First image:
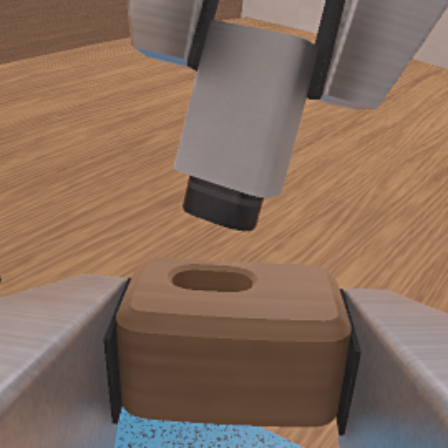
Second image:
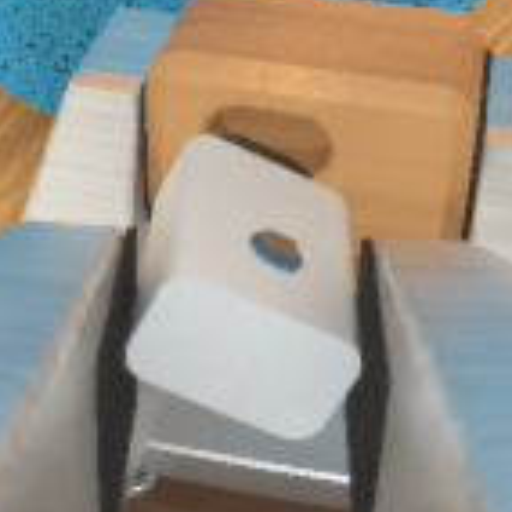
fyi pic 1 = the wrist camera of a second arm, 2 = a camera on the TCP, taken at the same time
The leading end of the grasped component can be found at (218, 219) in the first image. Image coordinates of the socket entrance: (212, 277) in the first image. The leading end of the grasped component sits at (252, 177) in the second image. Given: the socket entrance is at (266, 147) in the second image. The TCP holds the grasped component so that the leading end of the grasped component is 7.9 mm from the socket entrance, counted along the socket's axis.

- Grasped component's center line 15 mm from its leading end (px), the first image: (244, 112)
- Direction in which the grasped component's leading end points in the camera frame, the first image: [-0.24, 0.97, 0.09]
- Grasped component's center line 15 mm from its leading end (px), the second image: (247, 273)
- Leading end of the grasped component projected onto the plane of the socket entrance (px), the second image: (271, 127)
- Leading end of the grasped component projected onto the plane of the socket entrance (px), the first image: (216, 270)

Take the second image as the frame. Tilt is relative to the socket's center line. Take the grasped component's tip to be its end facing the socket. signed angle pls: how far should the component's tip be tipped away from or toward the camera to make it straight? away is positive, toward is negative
-11.1°

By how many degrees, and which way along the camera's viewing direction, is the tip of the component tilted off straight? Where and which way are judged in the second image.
11.1° away from the camera

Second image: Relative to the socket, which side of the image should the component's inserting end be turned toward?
Right

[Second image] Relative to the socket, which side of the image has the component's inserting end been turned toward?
Left

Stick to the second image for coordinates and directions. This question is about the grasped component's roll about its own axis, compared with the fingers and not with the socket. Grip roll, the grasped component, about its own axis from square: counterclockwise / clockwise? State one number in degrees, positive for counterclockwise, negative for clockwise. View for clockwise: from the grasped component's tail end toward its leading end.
-24.5

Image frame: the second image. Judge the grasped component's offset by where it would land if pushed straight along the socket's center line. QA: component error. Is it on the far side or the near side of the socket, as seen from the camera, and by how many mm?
Near side, 2 mm

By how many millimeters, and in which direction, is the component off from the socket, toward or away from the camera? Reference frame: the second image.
2 mm toward the camera

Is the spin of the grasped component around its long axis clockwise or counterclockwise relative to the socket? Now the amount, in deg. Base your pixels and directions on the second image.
24.5° clockwise

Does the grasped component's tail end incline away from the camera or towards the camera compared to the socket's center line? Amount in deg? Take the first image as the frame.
7.9° away
